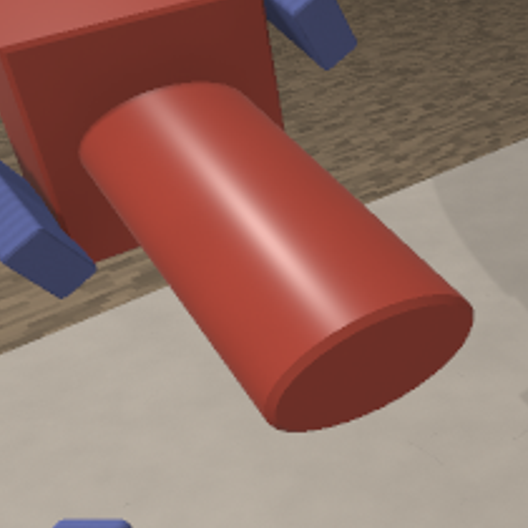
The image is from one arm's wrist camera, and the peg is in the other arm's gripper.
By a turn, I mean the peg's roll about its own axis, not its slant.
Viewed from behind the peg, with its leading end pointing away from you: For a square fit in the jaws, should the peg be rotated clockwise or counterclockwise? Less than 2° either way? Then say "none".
Clockwise
